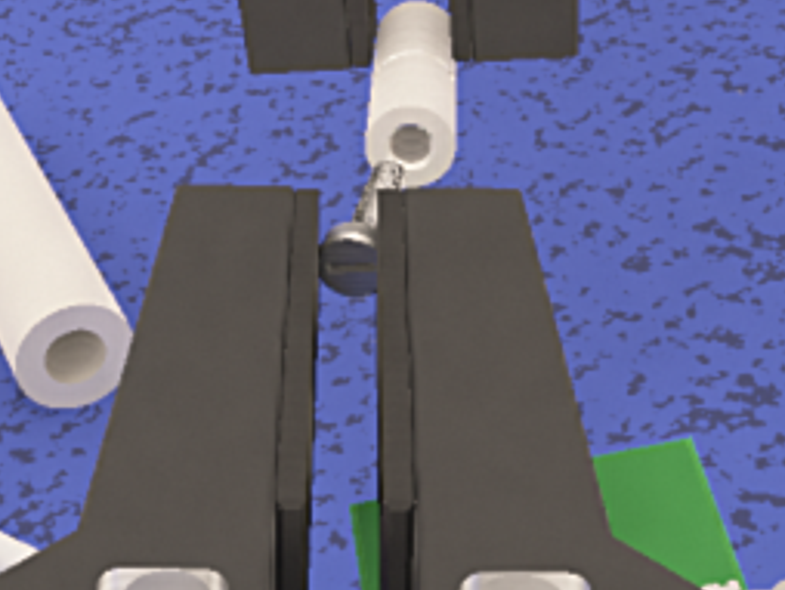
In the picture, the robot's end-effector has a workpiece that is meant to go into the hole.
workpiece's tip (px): [389, 174]
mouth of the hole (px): [410, 146]
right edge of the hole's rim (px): [431, 148]
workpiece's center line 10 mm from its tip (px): [366, 230]
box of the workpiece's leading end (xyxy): [371, 158, 407, 190]
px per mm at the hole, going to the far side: 10.8
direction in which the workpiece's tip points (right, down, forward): [0.19, -0.48, 0.86]
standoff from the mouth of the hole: 2.7 mm
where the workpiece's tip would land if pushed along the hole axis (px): [390, 159]
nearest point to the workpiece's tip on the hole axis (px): [409, 161]
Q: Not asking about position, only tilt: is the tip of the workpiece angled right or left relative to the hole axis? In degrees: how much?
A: 8° right
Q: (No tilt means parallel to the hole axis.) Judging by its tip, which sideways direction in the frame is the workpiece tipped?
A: Right
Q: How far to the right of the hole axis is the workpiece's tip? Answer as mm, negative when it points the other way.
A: -1.6
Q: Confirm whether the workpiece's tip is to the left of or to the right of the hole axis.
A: left
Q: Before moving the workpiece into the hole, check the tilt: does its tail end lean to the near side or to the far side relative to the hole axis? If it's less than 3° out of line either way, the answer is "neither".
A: neither
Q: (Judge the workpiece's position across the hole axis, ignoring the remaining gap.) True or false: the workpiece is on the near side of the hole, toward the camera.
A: False
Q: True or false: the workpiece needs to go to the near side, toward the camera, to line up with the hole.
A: True
